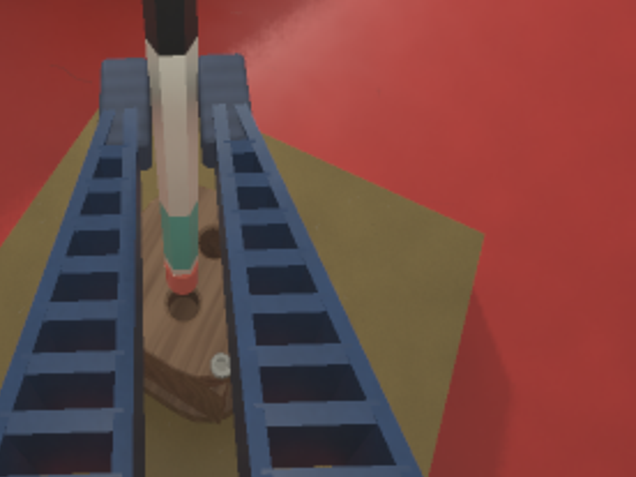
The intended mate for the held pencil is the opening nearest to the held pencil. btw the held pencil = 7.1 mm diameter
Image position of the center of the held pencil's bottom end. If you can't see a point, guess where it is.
(182, 279)
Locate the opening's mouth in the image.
(183, 303)
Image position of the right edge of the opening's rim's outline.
(199, 302)
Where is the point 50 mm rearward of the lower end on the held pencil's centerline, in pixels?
(177, 169)
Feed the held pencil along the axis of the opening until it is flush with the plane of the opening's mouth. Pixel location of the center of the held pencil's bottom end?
(183, 303)
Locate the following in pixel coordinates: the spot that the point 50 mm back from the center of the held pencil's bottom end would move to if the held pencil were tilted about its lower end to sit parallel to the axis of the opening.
(177, 169)
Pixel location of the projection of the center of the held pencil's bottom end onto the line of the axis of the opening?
(182, 279)
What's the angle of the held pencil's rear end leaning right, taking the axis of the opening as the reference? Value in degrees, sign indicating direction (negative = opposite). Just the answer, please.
0
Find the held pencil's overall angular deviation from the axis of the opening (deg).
0°
